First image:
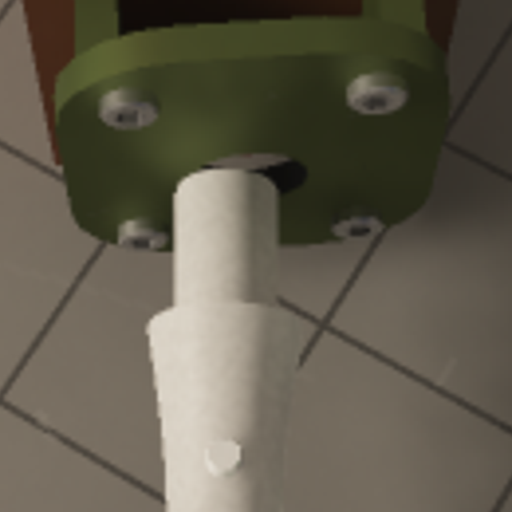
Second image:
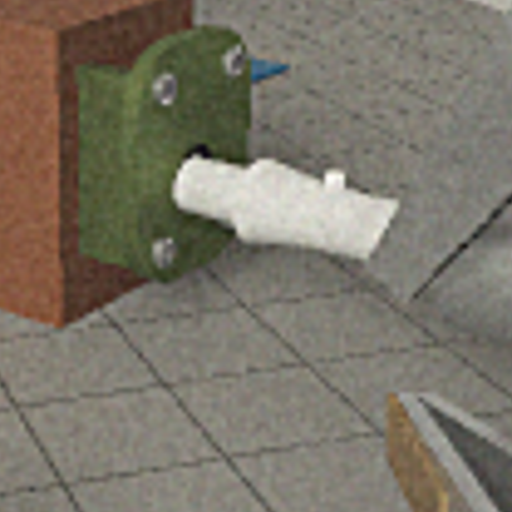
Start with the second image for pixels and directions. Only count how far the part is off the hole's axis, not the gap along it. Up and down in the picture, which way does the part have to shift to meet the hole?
Up

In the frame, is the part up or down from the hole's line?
It's down from the line in the frame.

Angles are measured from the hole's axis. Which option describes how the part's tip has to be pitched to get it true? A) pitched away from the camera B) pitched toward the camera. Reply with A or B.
B

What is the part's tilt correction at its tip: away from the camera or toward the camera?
The tip needs 3° toward the camera.

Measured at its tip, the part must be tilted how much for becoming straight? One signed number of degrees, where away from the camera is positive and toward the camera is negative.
-3°

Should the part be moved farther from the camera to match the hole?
Yes
